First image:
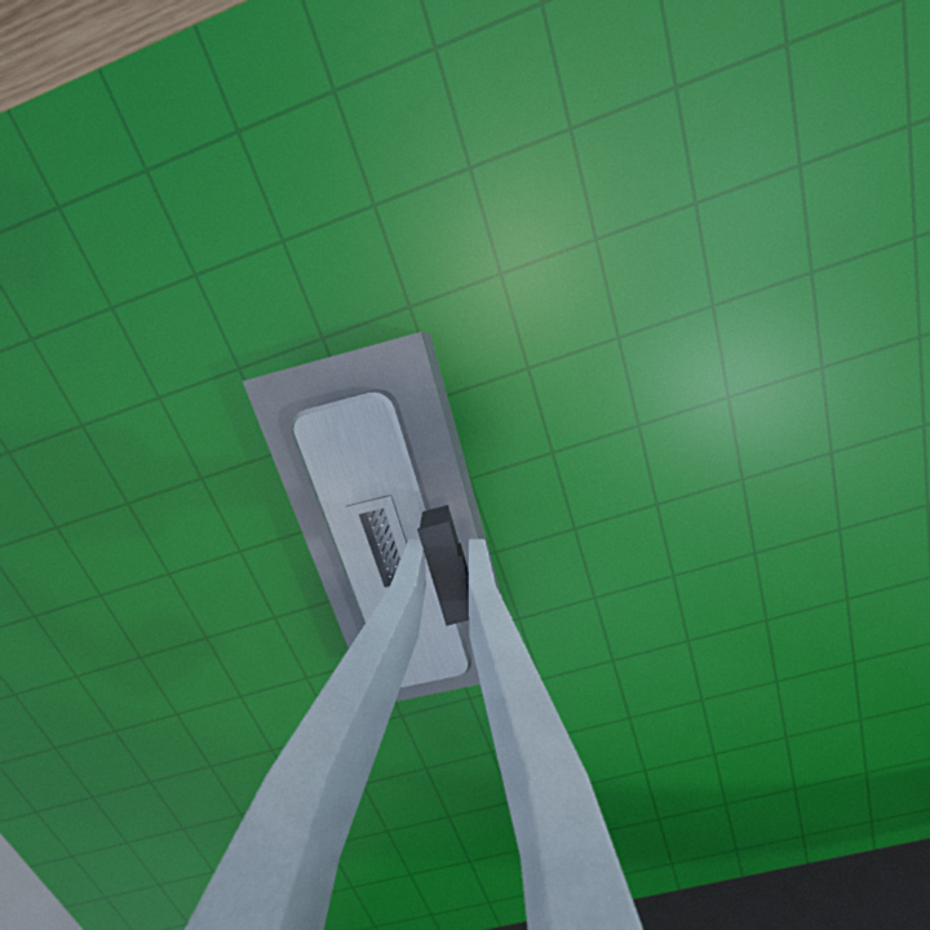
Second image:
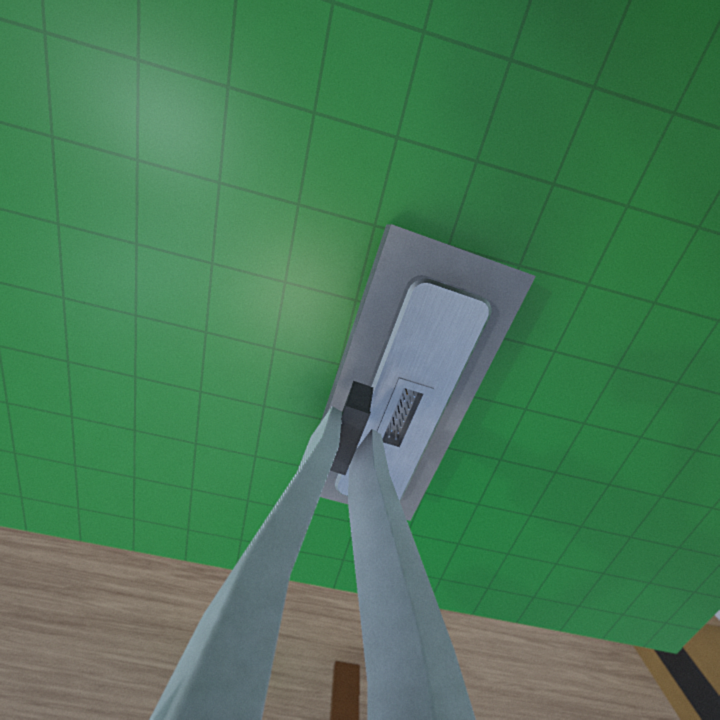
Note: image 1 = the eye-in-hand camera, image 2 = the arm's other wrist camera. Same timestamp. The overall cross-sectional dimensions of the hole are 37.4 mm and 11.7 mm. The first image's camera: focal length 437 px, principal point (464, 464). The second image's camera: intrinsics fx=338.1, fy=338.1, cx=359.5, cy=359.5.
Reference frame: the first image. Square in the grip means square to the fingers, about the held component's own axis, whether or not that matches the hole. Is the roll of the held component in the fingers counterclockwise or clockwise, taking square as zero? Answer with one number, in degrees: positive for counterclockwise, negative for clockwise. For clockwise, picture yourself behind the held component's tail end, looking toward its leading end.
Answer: 15
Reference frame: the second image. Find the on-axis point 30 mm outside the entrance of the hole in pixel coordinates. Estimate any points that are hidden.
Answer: (407, 451)
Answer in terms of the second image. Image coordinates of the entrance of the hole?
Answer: (401, 418)
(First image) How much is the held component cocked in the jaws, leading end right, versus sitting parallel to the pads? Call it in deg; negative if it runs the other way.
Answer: -2
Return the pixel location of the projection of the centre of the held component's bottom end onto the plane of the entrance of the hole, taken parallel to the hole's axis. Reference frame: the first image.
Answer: (448, 537)
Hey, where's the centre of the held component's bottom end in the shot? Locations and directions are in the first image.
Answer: (447, 549)
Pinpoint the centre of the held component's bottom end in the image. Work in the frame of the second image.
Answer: (352, 412)
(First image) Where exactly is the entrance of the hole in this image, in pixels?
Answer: (384, 548)
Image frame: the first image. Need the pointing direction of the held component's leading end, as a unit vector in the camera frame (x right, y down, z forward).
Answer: [-0.04, -0.18, 0.98]
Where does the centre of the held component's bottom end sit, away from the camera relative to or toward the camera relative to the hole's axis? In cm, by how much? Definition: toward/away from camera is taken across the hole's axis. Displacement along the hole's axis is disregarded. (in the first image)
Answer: toward, 1.33 cm
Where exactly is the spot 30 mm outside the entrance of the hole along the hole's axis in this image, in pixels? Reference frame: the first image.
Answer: (369, 585)
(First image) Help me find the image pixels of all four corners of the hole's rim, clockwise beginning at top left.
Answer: (358, 514), (383, 507), (408, 582), (384, 587)
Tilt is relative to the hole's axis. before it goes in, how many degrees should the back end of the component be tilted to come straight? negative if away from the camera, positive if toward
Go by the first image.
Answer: -6°
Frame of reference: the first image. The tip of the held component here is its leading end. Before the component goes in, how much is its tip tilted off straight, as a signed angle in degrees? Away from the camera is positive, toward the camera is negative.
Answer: +6°
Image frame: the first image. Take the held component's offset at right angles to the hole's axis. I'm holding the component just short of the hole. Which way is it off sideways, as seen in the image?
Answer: Right.
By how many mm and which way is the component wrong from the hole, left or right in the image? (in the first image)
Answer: 26.1 mm right
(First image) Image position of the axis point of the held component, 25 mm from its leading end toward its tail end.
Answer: (447, 574)
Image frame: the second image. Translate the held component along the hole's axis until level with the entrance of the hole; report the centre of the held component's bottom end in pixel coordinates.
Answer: (353, 401)
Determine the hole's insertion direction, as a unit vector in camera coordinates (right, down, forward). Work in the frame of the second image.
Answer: [0.02, -0.37, 0.93]
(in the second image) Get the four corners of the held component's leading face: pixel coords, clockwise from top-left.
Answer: (353, 380), (373, 387), (352, 441), (333, 435)
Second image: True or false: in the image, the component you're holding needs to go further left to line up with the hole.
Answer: False
